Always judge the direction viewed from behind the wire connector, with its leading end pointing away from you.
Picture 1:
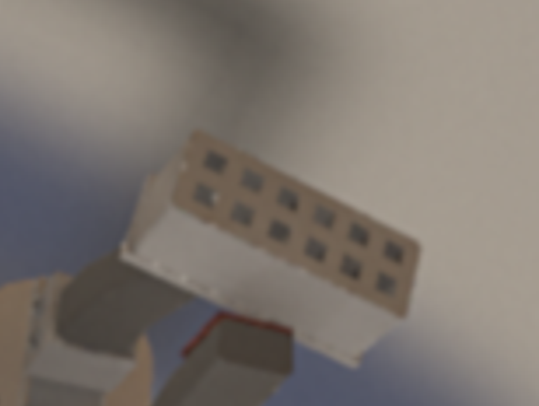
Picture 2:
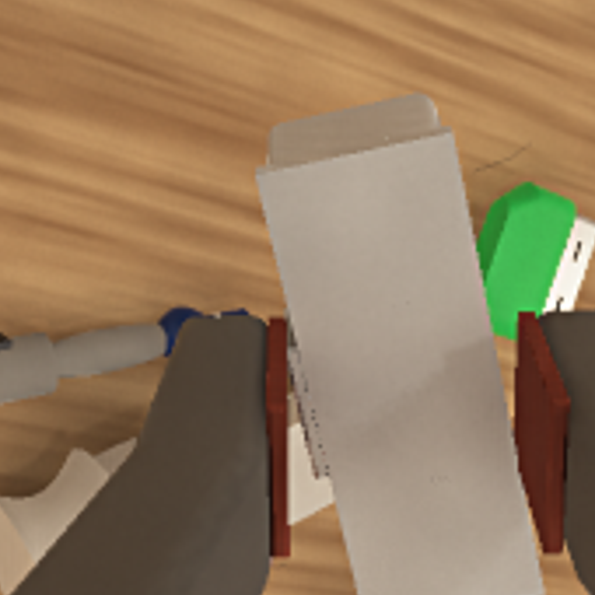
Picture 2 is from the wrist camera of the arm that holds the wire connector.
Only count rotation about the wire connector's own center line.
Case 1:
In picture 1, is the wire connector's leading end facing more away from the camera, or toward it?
toward
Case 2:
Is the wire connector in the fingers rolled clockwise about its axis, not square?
no
